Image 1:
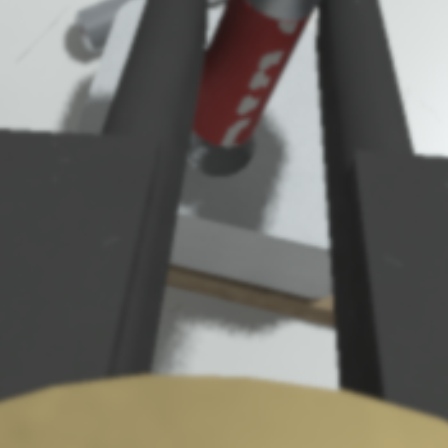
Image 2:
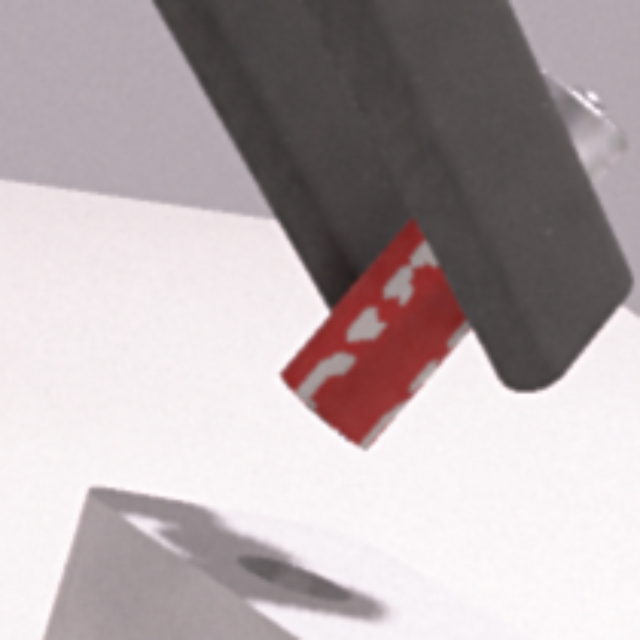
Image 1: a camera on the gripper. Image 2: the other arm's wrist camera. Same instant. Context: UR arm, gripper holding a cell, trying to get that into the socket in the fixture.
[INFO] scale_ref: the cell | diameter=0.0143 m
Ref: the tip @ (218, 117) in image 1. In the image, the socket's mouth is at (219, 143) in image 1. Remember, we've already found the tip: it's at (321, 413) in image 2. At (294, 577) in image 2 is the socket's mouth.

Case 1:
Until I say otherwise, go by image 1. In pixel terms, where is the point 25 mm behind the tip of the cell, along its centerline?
(260, 25)
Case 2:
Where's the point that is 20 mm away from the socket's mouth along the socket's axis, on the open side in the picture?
(218, 99)
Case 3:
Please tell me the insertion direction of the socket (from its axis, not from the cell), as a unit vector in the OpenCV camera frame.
[0.04, 0.56, 0.83]
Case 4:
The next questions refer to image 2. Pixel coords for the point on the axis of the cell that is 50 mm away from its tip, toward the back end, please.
(585, 105)
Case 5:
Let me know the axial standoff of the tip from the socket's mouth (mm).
21.0 mm
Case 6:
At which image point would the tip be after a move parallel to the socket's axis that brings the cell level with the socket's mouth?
(272, 576)
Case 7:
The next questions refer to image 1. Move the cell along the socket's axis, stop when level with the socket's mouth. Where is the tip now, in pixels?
(219, 162)
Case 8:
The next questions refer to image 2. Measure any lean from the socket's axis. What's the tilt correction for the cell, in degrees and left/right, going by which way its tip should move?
23° right
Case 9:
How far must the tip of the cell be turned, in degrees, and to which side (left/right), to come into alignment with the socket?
23 degrees, right
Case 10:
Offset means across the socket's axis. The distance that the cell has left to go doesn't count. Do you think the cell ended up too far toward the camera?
Yes
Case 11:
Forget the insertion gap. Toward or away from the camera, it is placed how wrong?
Too much toward the camera
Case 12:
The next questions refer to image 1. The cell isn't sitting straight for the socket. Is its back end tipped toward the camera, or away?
Away
